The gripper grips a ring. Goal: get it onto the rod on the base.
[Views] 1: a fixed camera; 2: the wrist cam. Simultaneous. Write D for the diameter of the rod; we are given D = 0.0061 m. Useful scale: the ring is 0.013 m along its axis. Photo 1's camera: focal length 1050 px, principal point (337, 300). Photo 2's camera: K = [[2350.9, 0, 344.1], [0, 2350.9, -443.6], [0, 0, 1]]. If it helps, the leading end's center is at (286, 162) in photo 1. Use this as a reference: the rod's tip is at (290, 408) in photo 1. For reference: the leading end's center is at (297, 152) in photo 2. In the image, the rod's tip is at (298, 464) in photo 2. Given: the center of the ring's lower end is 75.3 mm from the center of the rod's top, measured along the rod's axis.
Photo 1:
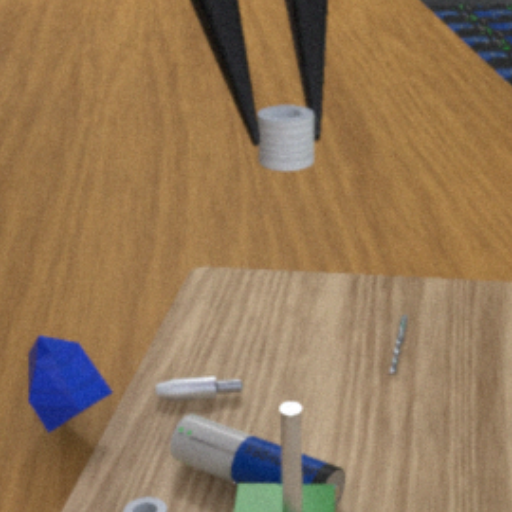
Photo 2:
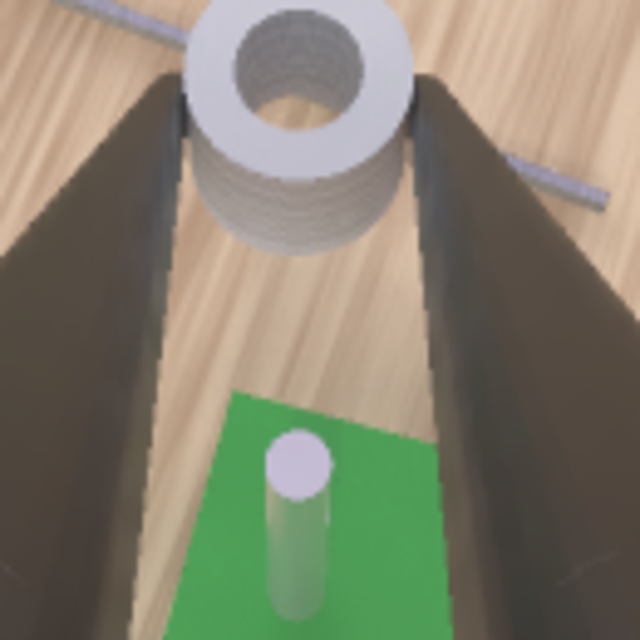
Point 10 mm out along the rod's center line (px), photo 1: (290, 378)
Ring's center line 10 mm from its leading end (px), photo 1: (285, 125)
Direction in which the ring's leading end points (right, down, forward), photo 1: [0.00, 0.89, 0.46]
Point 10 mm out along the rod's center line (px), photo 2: (298, 432)
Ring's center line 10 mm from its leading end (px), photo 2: (298, 89)
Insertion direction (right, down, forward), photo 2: [-0.02, 0.59, 0.80]
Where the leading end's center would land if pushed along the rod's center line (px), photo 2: (296, 473)
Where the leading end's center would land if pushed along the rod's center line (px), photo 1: (290, 406)

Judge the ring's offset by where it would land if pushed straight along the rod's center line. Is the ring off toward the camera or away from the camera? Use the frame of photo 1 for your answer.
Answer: away from the camera

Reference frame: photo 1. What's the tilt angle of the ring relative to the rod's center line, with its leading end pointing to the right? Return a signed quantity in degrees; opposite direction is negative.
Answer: 0

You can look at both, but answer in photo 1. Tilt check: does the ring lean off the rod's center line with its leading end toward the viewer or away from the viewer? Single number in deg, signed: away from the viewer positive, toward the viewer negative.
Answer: 0
